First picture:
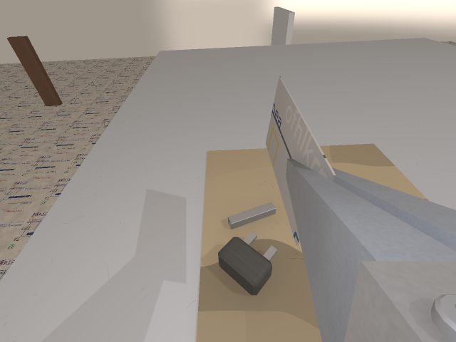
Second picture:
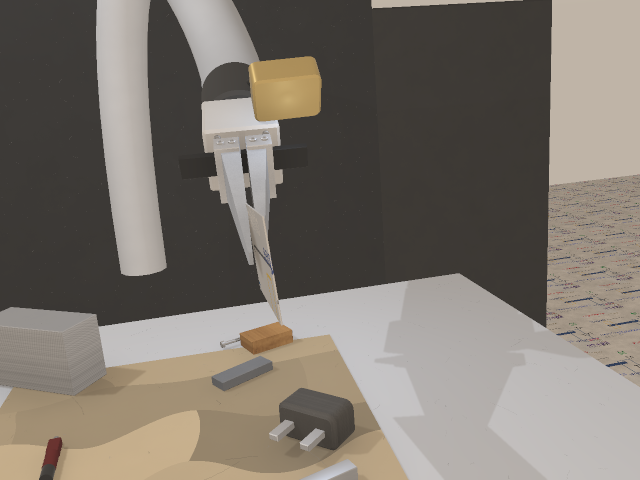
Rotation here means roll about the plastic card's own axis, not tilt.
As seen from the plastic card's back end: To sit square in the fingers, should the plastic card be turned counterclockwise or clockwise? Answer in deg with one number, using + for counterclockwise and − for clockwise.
3
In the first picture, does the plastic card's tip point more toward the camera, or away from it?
away
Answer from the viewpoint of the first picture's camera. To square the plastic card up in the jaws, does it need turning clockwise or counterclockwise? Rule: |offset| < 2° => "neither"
counterclockwise
